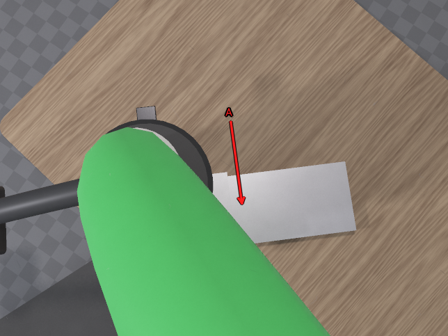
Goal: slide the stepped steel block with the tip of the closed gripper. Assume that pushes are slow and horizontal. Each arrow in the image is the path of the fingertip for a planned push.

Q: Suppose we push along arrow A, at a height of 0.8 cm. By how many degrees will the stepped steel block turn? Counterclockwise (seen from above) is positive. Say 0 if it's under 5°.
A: 0
